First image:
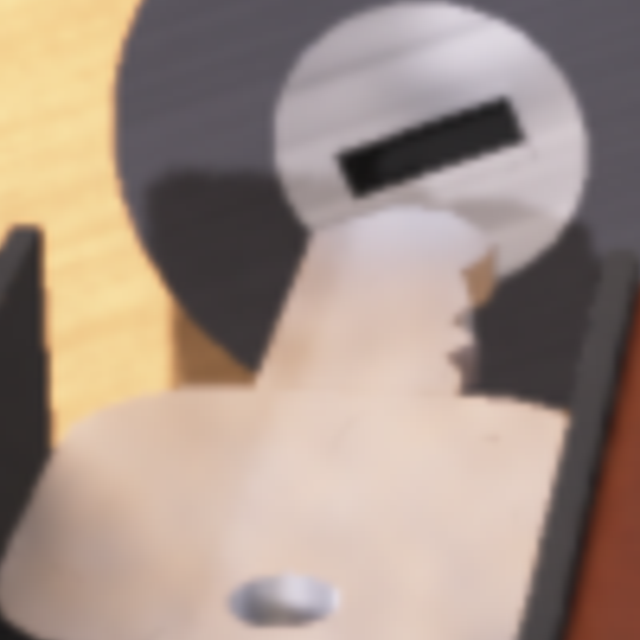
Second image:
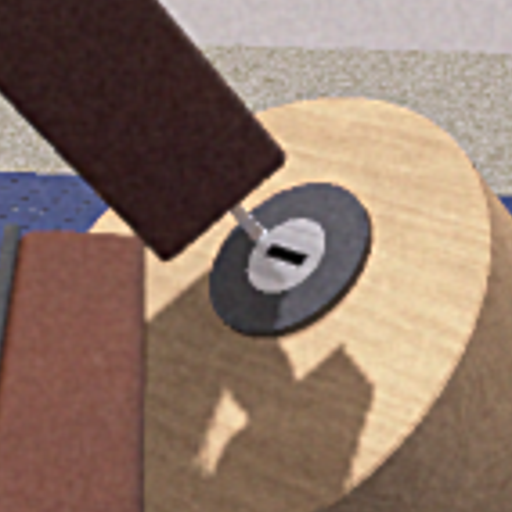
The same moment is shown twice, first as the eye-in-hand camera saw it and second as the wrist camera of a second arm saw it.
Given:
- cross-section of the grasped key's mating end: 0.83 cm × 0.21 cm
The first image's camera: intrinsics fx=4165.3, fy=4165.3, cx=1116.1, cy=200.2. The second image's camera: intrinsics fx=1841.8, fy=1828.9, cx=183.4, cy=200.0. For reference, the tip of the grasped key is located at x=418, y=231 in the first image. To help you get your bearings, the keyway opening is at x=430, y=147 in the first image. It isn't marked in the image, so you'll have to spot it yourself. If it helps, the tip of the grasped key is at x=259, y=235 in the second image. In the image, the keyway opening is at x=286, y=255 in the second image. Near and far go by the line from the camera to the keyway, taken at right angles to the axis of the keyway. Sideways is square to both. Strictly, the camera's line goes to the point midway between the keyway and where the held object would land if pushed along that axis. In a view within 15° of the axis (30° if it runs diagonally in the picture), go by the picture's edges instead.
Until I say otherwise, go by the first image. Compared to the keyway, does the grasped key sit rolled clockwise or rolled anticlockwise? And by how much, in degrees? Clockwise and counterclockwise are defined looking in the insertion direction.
23 degrees clockwise

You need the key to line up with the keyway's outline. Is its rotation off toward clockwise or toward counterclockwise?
It's off toward clockwise.

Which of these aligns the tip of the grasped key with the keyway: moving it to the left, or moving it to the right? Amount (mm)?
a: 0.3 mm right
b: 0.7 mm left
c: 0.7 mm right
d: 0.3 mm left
b

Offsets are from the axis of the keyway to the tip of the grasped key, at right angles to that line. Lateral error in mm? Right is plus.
0.7 mm

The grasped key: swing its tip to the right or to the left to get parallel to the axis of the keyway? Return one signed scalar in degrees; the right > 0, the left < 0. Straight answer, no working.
0

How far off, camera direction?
0.8 mm too far from the camera.
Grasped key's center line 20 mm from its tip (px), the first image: x=350, y=436
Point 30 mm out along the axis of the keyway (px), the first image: x=327, y=445
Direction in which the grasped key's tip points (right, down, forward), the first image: [-0.02, -0.40, 0.91]
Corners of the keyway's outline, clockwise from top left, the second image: x=272, y=243, x=309, y=255, x=300, y=267, x=263, y=255
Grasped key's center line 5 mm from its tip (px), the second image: x=243, y=217
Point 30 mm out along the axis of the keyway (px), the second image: x=185, y=142
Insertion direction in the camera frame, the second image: [0.53, 0.59, 0.61]
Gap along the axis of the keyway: 7.1 mm
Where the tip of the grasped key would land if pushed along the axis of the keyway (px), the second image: x=282, y=260
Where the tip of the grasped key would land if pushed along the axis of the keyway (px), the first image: x=439, y=168
